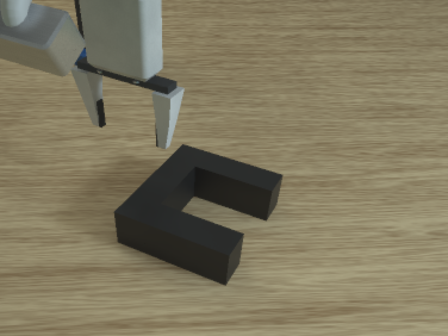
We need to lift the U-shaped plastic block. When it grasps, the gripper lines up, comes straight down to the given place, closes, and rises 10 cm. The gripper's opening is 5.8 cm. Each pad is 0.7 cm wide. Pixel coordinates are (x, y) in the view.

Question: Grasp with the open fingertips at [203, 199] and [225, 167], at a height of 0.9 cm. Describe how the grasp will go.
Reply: It's held firmly, and lifts cleanly.
